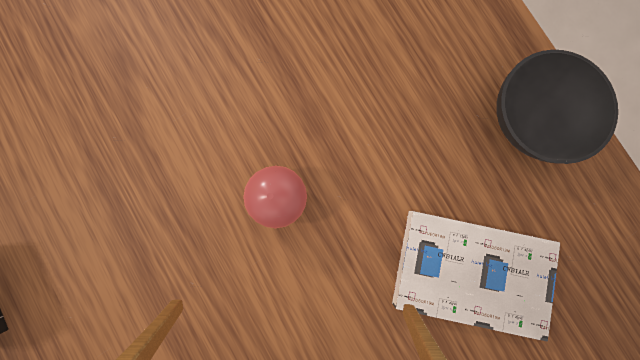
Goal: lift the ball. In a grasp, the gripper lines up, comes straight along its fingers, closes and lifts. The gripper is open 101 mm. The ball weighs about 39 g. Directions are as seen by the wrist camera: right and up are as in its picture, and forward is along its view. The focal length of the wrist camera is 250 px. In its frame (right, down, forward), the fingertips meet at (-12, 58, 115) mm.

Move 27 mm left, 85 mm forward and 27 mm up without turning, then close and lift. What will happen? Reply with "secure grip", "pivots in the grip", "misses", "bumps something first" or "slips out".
slips out
